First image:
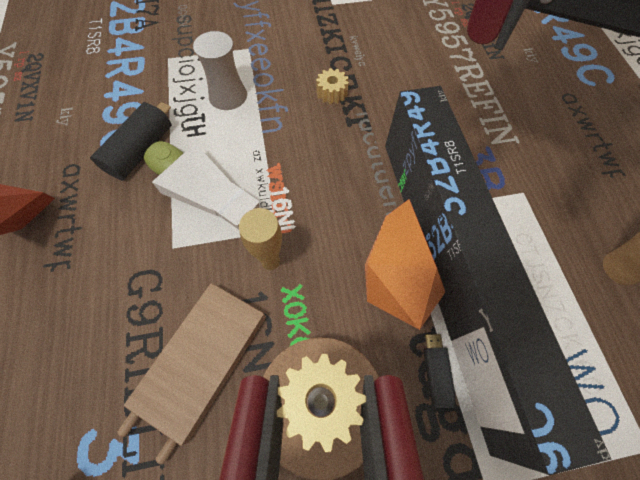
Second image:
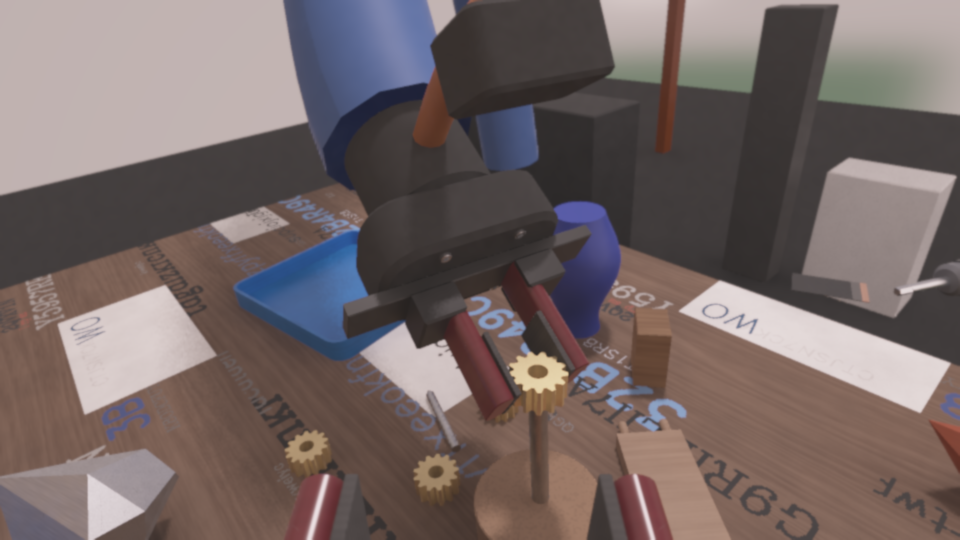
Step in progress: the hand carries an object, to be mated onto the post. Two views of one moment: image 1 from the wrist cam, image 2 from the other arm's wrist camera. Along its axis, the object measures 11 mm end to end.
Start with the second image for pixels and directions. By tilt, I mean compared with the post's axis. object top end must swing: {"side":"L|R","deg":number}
{"side":"L","deg":2}
